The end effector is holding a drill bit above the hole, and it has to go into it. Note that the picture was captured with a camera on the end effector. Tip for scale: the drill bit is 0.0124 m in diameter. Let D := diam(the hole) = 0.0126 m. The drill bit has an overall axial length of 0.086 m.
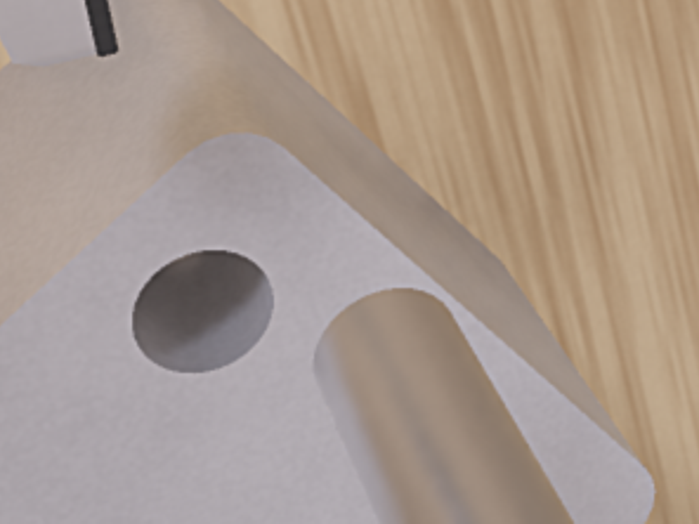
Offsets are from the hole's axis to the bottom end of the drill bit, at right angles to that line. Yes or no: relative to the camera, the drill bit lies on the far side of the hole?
No

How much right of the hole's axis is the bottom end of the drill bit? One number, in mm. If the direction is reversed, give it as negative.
12

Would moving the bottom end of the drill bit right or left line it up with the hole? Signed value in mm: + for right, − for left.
-12

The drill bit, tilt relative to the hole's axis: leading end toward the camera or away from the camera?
Toward

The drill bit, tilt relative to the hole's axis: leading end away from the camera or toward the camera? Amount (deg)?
3° toward
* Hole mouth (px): (203, 312)
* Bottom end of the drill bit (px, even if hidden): (382, 344)
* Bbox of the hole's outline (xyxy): [132, 249, 273, 373]
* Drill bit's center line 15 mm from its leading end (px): (436, 449)
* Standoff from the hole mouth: 19 mm
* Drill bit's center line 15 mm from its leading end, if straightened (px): (435, 442)
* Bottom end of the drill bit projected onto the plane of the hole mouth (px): (326, 239)
